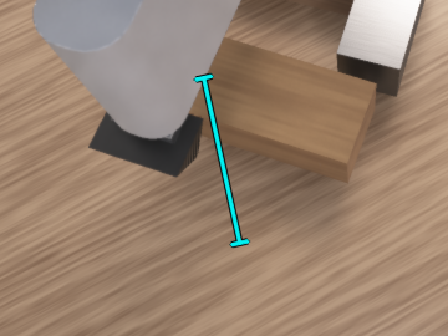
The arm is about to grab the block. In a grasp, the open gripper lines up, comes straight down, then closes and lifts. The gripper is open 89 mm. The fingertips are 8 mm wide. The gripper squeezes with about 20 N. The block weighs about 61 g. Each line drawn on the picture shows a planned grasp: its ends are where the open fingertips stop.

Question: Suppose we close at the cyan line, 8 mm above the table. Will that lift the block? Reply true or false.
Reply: false
